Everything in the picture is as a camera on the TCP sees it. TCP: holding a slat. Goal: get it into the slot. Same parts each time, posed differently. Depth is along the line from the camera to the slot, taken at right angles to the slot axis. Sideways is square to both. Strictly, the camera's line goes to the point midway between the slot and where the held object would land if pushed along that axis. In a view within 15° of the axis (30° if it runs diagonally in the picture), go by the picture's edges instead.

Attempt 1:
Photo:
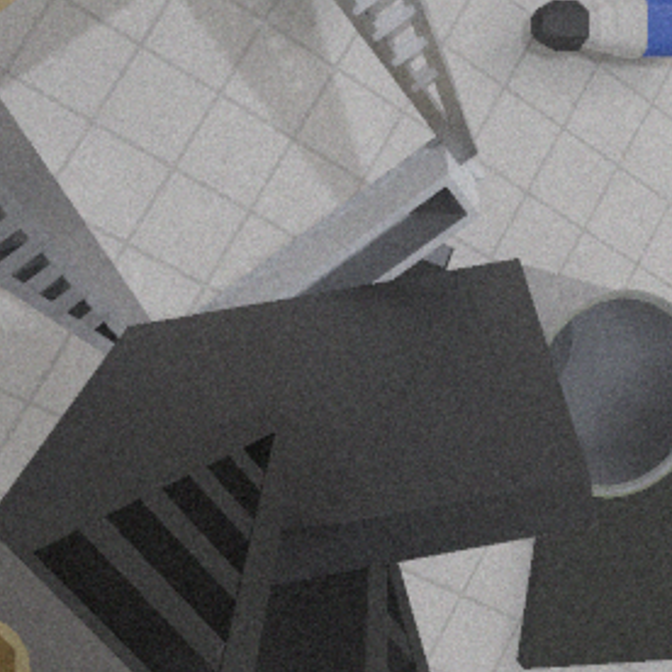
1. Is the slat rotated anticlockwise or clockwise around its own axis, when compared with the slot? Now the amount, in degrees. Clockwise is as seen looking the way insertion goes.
clockwise, 27°
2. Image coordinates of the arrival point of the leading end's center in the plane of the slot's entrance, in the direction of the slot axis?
[330, 299]

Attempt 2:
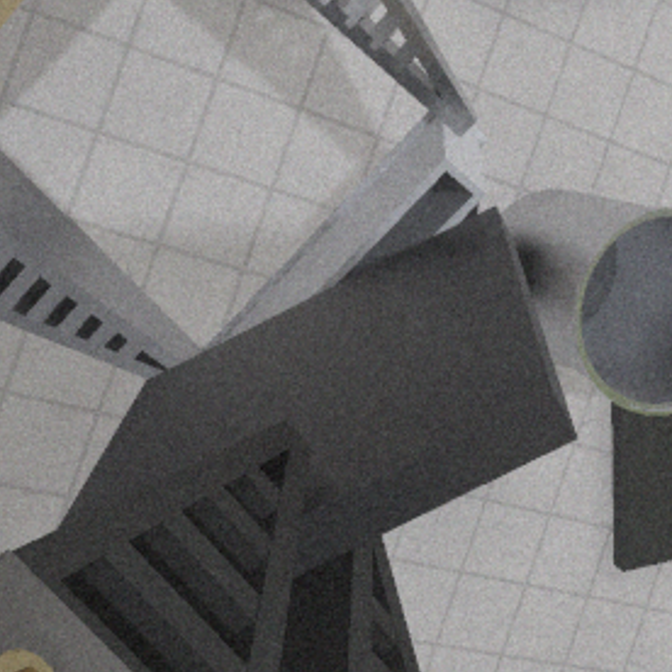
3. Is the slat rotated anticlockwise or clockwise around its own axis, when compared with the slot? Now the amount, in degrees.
clockwise, 20°
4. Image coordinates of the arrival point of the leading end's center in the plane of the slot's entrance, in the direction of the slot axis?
[329, 302]

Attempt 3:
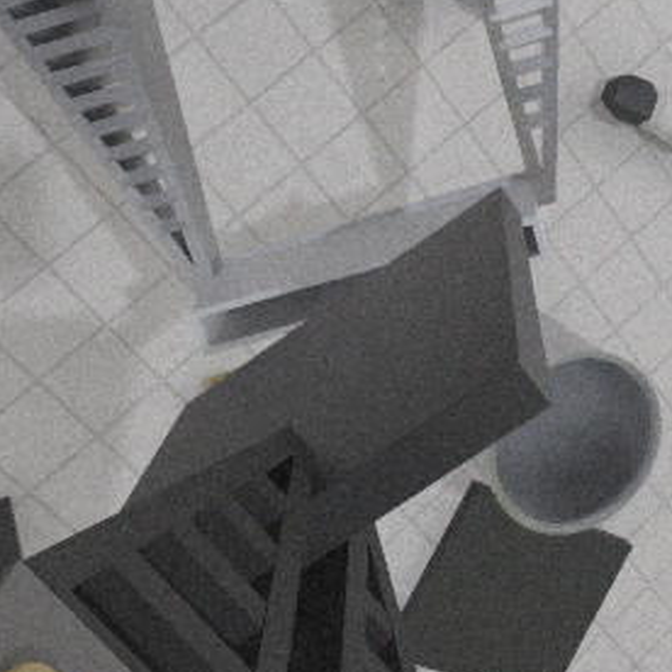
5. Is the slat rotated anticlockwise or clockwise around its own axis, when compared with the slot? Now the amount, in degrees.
anticlockwise, 19°
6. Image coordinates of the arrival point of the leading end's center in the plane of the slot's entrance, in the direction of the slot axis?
[364, 267]

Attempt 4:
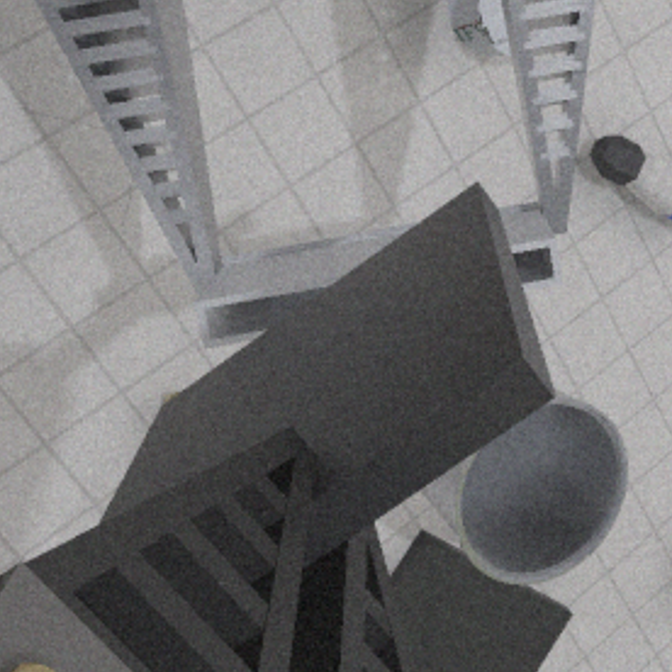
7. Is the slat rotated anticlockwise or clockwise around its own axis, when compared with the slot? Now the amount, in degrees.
anticlockwise, 26°
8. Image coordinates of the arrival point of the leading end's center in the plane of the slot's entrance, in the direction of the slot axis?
[339, 275]

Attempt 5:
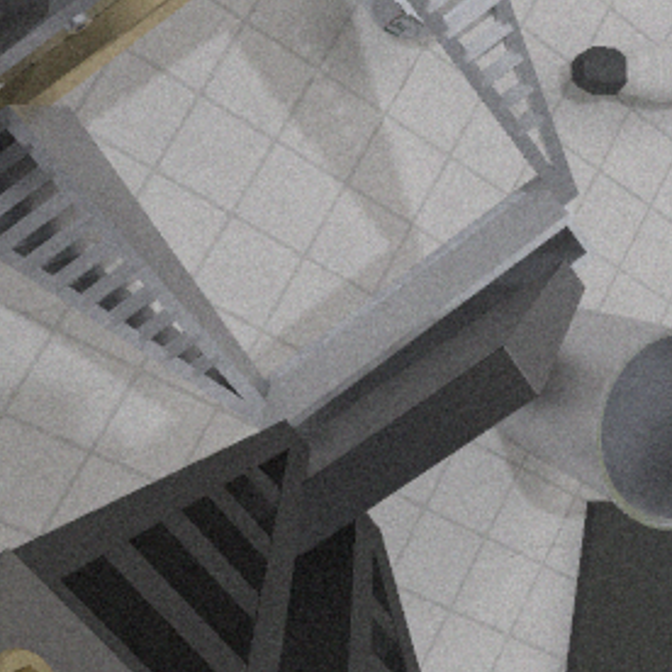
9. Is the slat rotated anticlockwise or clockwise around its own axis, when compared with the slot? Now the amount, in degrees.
clockwise, 1°
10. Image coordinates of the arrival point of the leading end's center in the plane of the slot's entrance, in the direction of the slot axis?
[415, 364]

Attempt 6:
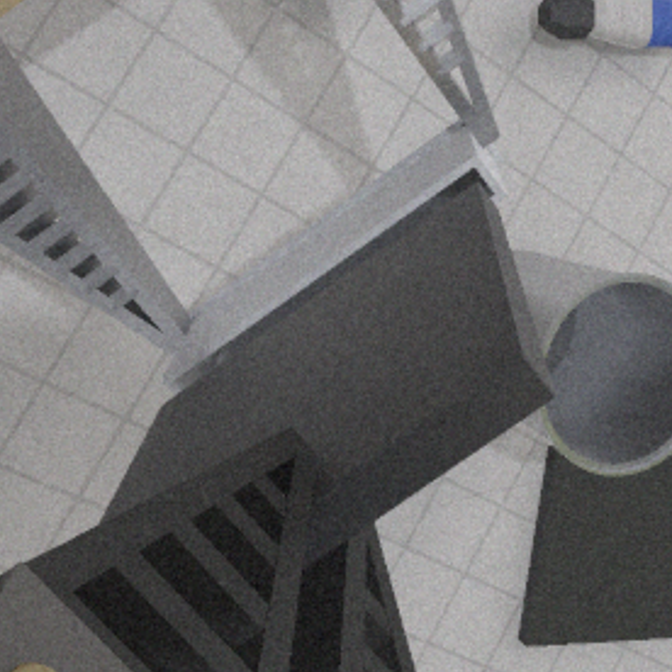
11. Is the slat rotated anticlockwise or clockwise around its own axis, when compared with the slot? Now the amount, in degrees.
0°
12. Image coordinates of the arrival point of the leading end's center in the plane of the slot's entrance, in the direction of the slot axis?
[332, 288]

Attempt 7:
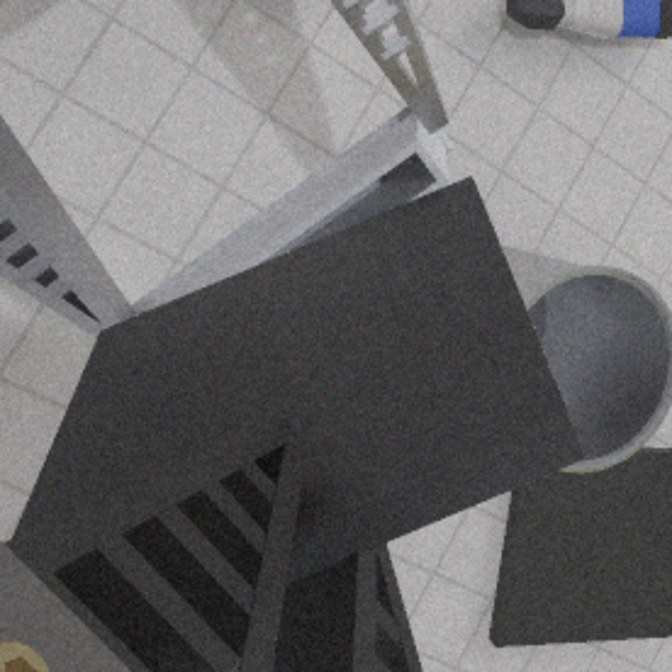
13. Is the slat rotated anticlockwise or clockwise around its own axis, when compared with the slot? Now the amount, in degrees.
clockwise, 14°
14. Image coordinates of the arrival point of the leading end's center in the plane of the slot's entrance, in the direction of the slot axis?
[298, 256]

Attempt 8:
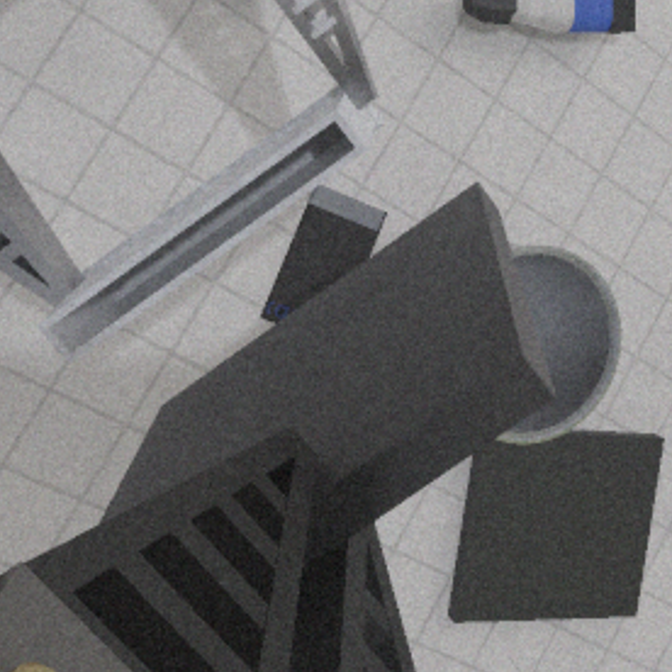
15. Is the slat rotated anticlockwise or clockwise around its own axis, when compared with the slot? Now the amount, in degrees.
0°
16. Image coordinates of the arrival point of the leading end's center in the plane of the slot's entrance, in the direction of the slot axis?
[338, 271]
